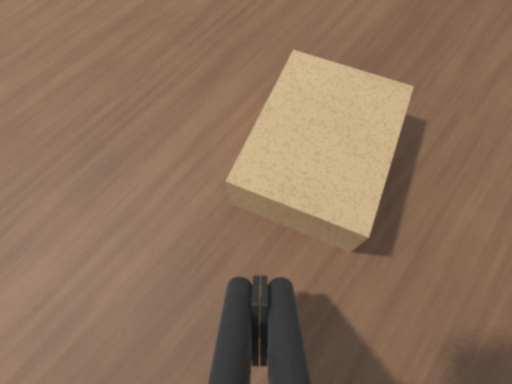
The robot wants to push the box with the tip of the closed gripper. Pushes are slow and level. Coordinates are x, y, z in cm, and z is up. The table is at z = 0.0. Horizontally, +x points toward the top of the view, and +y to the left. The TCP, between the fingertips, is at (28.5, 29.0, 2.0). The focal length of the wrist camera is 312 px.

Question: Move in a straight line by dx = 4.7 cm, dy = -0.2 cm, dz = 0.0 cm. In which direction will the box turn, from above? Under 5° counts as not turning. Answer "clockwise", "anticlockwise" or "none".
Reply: clockwise

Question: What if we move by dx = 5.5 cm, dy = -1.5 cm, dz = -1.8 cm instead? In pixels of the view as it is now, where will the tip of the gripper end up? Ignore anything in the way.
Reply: (290, 182)

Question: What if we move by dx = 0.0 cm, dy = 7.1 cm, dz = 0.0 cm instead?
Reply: (58, 303)

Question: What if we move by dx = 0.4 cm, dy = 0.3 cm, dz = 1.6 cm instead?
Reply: (249, 288)
